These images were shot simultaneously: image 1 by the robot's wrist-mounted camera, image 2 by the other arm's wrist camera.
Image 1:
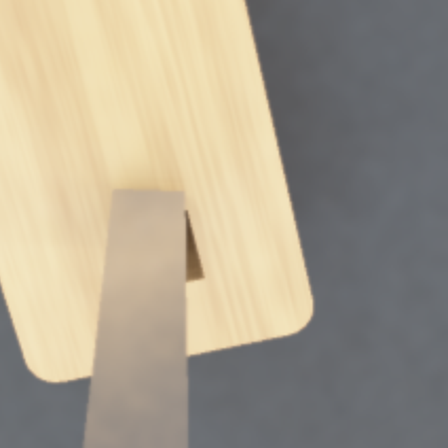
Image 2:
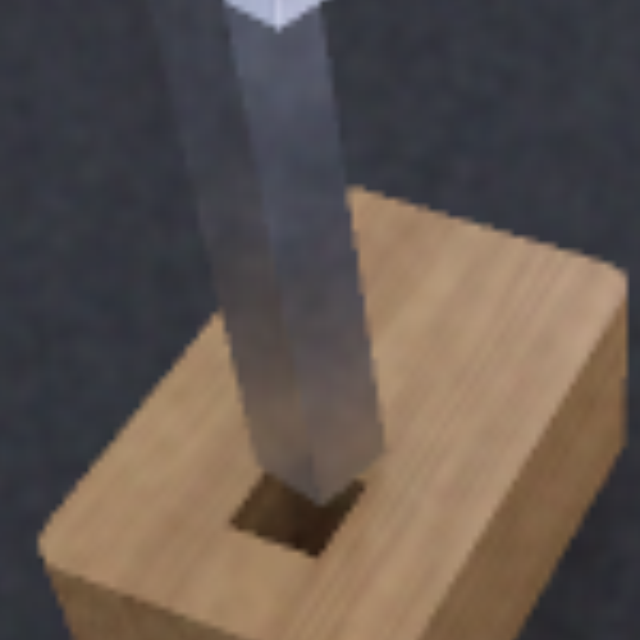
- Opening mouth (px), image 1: (158, 252)
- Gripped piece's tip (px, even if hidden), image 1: (147, 221)
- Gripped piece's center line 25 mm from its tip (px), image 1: (143, 313)
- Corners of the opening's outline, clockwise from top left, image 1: (110, 226), (187, 209), (205, 278), (129, 294)
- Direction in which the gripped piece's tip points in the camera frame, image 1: [0.06, -0.33, 0.94]
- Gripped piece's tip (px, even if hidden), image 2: (322, 461)
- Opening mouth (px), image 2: (298, 504)
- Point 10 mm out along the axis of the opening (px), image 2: (286, 442)
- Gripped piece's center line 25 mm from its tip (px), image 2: (289, 288)
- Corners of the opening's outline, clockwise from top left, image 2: (278, 453), (369, 483), (318, 558), (226, 525)
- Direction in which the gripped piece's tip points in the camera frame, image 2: [0.01, 0.67, 0.75]
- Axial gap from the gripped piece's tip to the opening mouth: 1.1 mm
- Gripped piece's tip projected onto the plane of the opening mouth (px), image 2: (323, 467)
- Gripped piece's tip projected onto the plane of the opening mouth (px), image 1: (147, 218)

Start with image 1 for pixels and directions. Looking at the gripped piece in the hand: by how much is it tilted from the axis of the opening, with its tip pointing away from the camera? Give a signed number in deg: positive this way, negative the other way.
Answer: 1

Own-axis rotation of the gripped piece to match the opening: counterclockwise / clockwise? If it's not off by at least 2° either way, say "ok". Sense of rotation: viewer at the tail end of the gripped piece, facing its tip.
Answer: Counterclockwise

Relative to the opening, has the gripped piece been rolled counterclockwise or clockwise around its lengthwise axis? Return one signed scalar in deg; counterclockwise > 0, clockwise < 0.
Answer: -15

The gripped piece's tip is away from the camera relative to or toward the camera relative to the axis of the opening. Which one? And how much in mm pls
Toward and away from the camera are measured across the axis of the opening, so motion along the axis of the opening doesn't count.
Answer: 5.5 mm toward

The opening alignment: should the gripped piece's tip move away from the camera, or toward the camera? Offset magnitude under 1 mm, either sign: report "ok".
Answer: Away

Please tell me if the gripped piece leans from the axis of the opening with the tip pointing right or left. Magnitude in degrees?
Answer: 2° right

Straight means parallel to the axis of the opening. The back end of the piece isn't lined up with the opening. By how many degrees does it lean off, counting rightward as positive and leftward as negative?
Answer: -2°

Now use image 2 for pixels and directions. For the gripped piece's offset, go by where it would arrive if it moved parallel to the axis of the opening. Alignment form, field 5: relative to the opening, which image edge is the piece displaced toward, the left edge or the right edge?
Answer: Right edge

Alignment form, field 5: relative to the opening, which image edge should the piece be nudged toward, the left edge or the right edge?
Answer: Left edge
